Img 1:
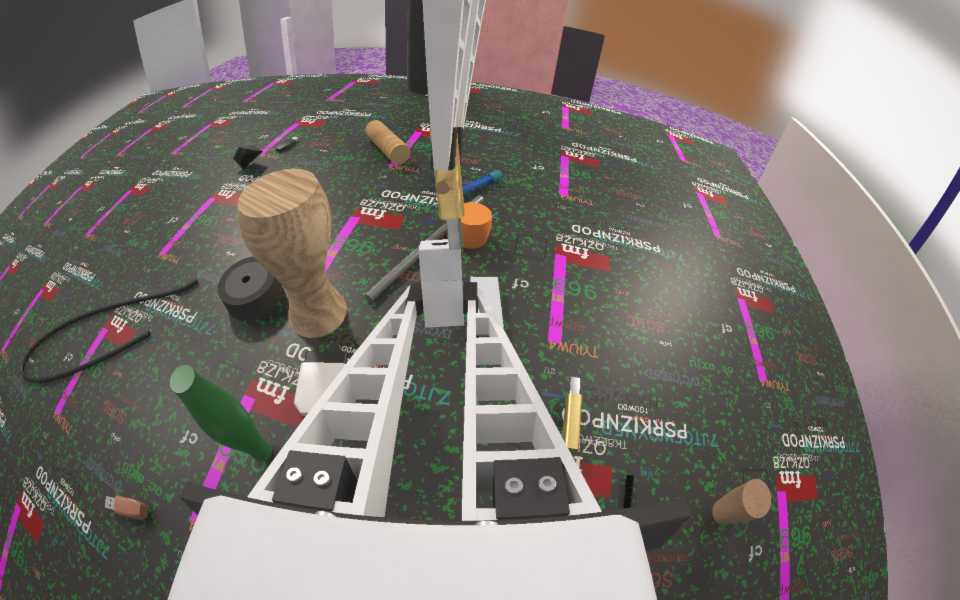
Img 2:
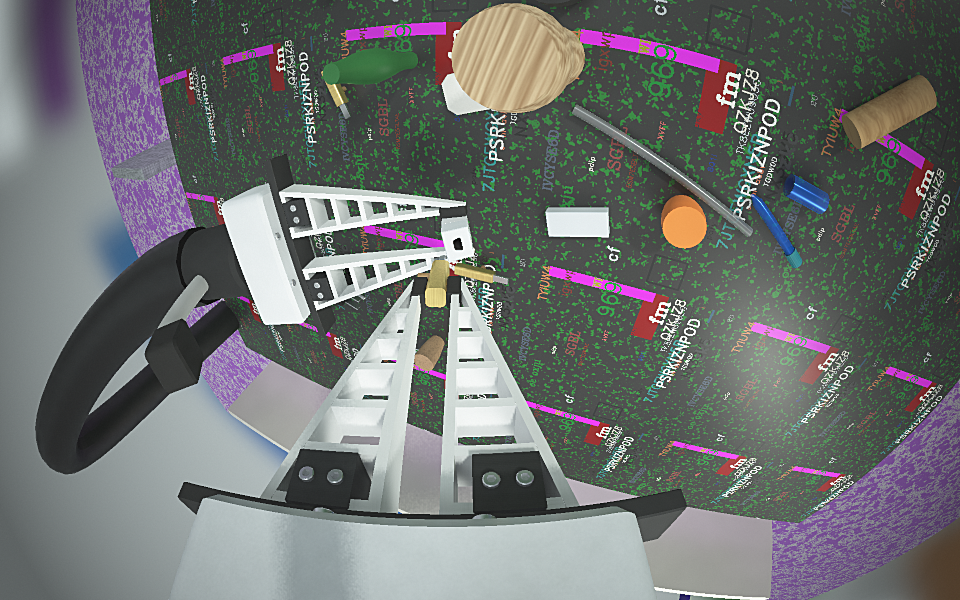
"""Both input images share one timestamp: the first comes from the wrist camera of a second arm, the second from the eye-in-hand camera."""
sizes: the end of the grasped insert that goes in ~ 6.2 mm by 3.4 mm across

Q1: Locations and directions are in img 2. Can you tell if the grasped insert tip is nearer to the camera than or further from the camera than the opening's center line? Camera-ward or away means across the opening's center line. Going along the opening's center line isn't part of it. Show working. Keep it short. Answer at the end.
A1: Img 2: tip at (442, 259), opening at (457, 244)
Img 1: tip at (455, 248), opening at (439, 243)
Let g be the gap along the axis, d the offset away from img 2's camera, and s the offset to the right in img 2
s ≈ -8.3 mm
In img 2 it looks 7.9 mm out along the axis: 0.35 g + 0.94 d + 0.05 s = 7.9
In img 1 it looks -2.1 mm out along the axis: 0.97 g - 0.07 d + 0.25 s = -2.1
Solving: g = 0.6 mm, d = 8.6 mm
Answer: further
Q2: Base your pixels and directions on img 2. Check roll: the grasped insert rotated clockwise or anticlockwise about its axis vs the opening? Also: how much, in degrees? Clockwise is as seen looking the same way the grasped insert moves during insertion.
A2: 14 degrees clockwise
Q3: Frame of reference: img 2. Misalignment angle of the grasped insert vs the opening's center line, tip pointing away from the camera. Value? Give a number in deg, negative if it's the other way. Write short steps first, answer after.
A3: Tip at (442, 259)
30 mm back along its center line: (438, 281)
If it were straight, that would be at (441, 283)
The difference has a component of 2.8 px nearer to the camera
At about 1.88 px/mm, that's 2.8 / 1.88 = 1.5 mm
Its back end leans asin(1.5 / 30) = 3° that way, so its tip points further from the camera
Answer: 3
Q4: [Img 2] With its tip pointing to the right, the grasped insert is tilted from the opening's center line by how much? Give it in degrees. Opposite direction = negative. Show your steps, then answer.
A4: Tip at (442, 259)
30 mm back along its center line: (438, 281)
If it were straight, that would be at (441, 283)
The difference has a component of 2.9 px to the left
At about 2.09 px/mm, that's 2.9 / 2.09 = 1.4 mm
Its back end leans asin(1.4 / 30) = 3° that way, so its tip points to the right
Answer: 3
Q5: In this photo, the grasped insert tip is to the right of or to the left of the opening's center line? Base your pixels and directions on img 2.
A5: left
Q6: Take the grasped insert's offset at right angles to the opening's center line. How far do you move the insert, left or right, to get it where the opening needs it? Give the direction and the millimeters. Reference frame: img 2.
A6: 8.3 mm right
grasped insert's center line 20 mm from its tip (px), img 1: (450, 199)
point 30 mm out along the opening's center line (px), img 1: (436, 174)
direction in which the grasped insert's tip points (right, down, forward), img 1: [0.08, 0.90, 0.44]
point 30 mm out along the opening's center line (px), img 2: (459, 266)
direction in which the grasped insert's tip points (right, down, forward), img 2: [-0.03, -0.43, 0.90]
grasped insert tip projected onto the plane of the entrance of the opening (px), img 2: (442, 259)
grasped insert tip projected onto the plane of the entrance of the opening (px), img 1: (455, 249)
